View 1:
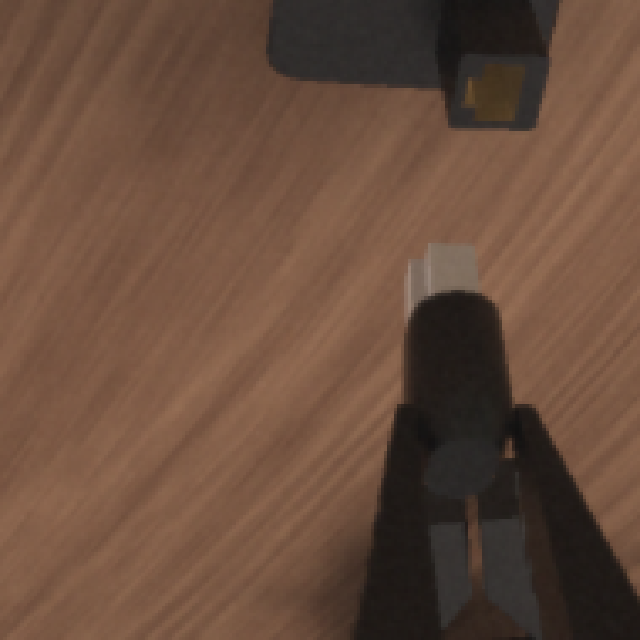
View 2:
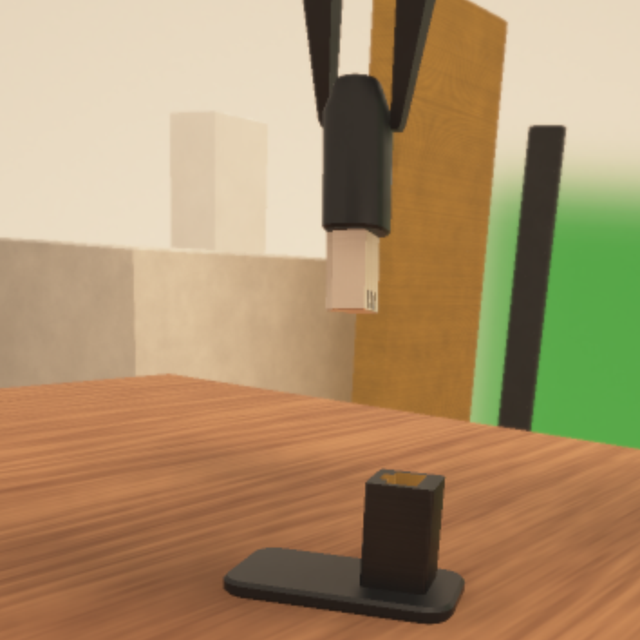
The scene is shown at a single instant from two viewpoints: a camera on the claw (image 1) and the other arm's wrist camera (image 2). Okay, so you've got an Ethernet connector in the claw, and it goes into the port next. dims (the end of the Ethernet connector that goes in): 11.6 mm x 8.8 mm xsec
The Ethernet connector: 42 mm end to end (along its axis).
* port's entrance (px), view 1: (499, 93)
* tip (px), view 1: (445, 272)
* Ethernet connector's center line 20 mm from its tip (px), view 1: (452, 357)
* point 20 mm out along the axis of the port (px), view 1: (517, 163)
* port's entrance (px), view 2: (406, 479)
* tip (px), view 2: (355, 311)
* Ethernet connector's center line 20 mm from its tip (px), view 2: (357, 205)
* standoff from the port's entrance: 35.3 mm
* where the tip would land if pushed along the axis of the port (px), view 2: (346, 482)
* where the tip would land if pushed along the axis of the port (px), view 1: (424, 137)
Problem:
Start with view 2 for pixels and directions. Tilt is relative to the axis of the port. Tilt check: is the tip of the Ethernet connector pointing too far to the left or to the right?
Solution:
right
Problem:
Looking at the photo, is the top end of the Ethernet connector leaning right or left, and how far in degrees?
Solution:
Left, 2°
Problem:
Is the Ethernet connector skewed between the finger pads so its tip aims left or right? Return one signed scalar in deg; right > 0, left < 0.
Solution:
4
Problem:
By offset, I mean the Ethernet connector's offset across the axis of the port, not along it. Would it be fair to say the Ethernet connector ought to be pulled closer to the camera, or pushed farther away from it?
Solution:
pushed
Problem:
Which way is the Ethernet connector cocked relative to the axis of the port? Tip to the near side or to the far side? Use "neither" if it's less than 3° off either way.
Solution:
near side
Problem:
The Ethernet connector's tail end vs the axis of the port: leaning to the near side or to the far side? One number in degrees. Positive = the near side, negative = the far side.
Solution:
-6
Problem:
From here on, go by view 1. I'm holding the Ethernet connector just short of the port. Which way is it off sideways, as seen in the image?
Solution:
Left.
